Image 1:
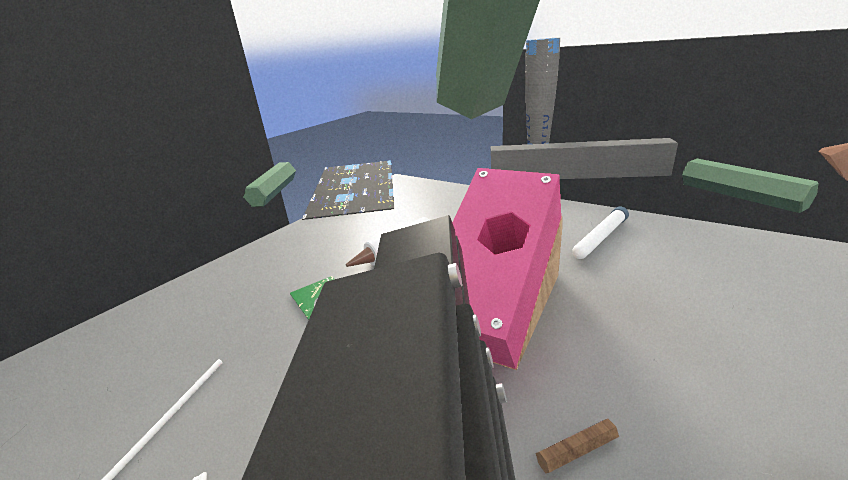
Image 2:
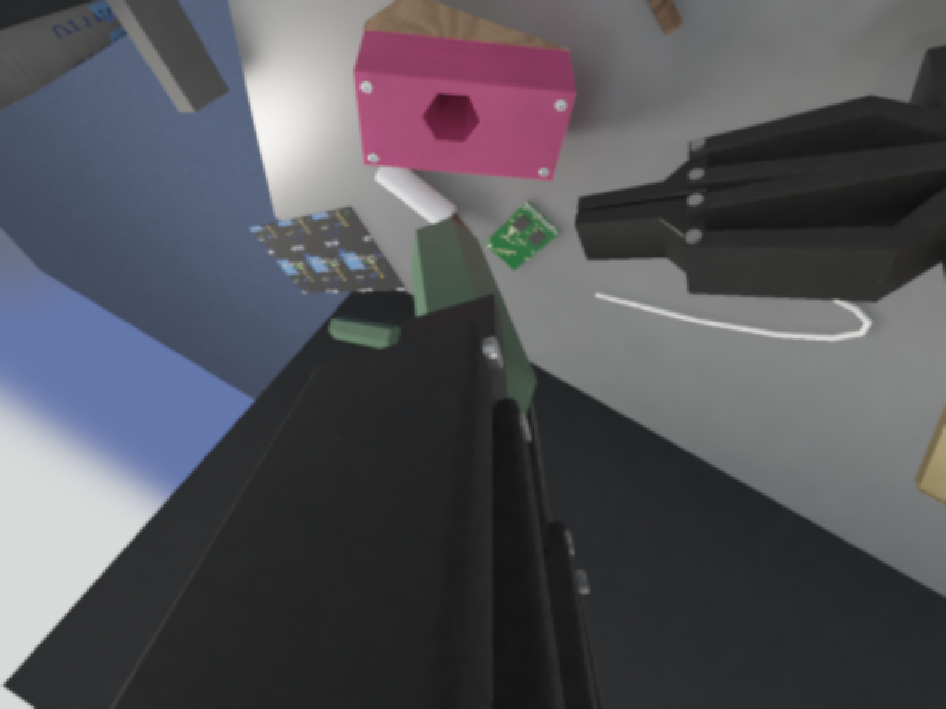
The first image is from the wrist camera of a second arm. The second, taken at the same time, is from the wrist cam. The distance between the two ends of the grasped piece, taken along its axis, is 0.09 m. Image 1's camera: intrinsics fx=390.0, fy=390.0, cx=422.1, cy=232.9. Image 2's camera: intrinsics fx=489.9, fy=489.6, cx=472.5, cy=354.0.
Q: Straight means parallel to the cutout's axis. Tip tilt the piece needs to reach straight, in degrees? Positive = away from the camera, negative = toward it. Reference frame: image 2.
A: -25°
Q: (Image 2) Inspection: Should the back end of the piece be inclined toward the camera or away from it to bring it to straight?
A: The back end should be inclined 25° away from the camera.
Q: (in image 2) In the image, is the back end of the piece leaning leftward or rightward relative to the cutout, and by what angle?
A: Rightward, 7°
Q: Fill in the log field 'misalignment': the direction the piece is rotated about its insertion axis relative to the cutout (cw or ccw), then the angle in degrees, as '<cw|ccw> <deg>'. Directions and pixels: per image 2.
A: ccw 23
